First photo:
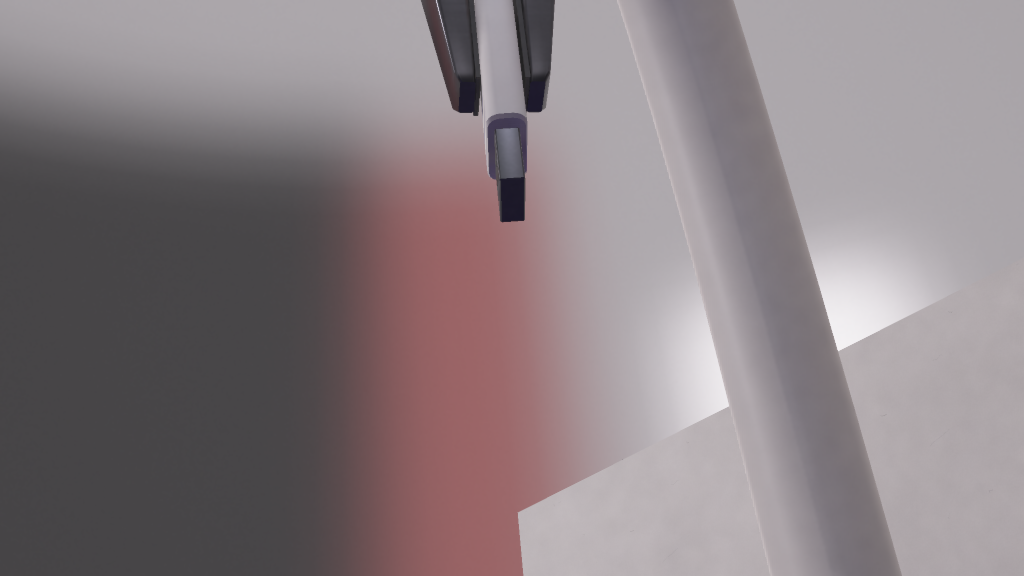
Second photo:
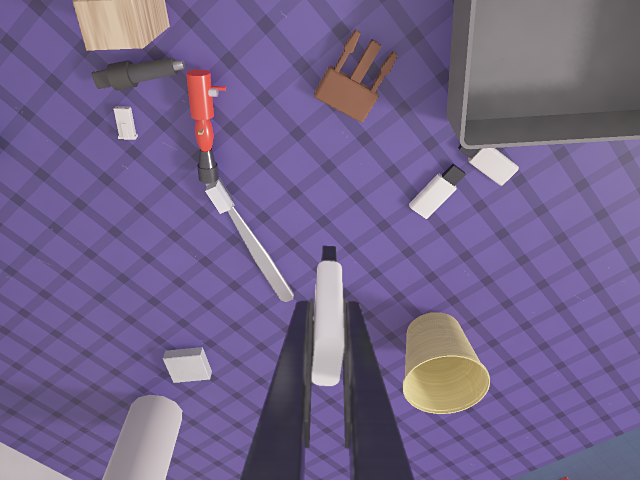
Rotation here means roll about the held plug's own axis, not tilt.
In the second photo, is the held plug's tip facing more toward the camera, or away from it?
away
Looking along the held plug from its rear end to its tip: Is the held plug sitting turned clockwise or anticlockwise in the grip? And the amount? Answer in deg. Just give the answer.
clockwise, 5 degrees
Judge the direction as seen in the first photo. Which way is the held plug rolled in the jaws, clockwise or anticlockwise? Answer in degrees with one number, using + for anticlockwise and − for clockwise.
+5
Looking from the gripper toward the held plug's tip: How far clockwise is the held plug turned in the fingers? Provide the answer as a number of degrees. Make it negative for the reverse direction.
+5
